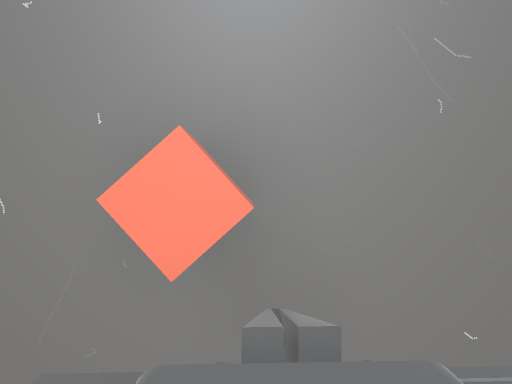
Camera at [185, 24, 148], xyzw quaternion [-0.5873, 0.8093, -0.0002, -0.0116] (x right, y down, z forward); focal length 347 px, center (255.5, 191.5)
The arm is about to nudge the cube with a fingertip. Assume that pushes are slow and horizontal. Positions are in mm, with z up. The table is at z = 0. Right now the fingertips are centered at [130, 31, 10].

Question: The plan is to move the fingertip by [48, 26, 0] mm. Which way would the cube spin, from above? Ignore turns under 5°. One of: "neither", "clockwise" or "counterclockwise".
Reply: clockwise

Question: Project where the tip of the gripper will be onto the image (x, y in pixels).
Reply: [176, 229]

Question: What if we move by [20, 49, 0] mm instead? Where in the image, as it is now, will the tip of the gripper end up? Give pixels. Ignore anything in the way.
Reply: [142, 313]
